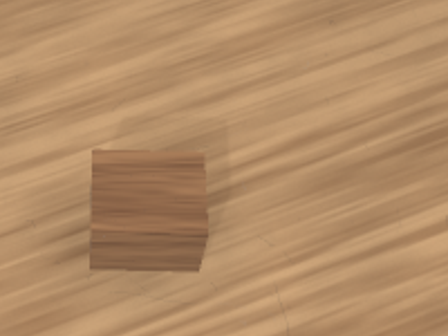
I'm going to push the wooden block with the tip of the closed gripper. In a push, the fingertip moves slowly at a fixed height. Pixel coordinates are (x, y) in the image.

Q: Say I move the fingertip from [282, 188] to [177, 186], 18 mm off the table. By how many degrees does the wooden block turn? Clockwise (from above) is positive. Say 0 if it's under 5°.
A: -20
